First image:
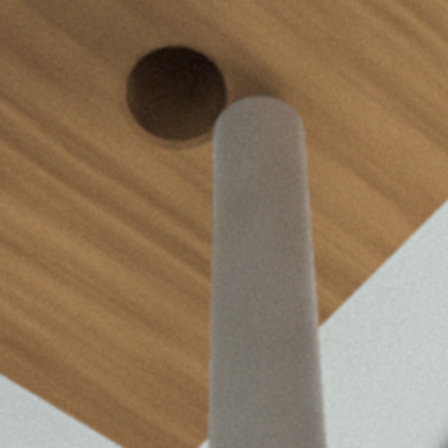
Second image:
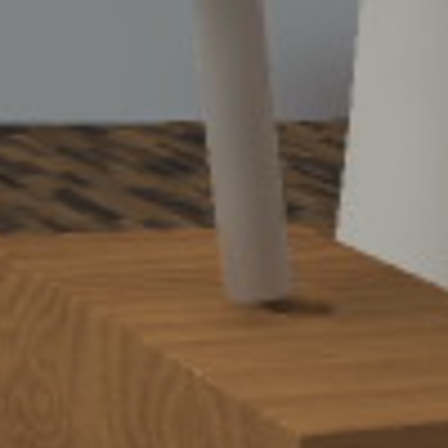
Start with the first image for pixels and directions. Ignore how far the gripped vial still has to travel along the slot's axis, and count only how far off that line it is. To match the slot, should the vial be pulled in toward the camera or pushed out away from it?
Pulled in

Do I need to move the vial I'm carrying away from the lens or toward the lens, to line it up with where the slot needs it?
I need to move it toward the lens.

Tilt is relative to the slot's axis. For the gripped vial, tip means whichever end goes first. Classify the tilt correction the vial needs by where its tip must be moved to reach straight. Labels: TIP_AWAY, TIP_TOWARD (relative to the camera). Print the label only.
TIP_AWAY

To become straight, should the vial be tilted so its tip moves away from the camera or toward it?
It should be tilted so its tip moves away from the camera.

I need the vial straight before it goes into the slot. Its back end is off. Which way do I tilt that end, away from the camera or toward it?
Toward the camera.

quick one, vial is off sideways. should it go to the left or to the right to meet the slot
to the left

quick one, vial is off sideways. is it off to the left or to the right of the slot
to the right
